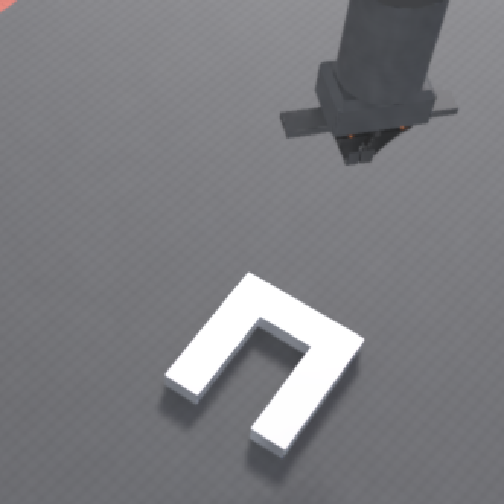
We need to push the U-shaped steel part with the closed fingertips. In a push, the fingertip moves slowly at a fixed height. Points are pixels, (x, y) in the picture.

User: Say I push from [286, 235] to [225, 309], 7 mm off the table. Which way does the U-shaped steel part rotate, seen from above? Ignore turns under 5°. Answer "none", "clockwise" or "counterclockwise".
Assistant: counterclockwise
